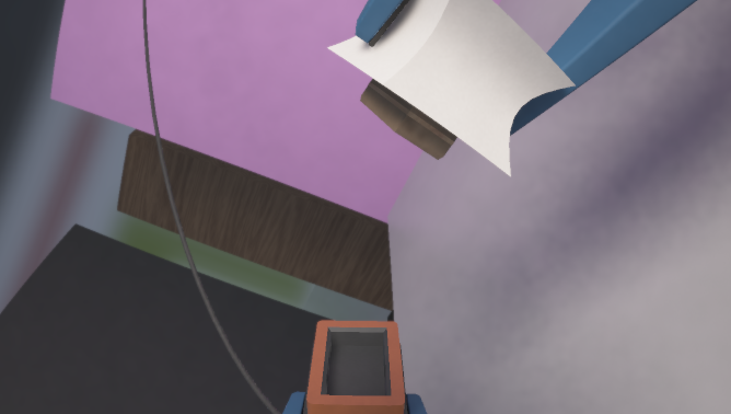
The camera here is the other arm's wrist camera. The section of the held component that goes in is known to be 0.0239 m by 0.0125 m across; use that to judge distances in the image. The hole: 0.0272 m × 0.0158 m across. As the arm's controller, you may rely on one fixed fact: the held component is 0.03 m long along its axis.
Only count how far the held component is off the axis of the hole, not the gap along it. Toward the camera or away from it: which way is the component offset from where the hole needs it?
Away
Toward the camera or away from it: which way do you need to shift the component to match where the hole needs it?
Toward
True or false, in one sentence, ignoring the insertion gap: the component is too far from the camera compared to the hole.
True, it is too far from the camera.
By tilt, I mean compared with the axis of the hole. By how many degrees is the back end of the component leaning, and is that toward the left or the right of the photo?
33°, toward the right.
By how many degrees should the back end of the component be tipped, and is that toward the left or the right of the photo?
33°, toward the left.
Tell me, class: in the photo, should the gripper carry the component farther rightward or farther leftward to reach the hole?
It should carry it farther leftward.
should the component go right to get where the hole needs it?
no
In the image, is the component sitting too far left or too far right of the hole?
Right
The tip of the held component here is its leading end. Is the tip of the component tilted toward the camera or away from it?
toward
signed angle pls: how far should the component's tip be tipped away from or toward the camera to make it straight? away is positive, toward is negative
+6°
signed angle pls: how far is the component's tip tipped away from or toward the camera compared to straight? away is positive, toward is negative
-6°
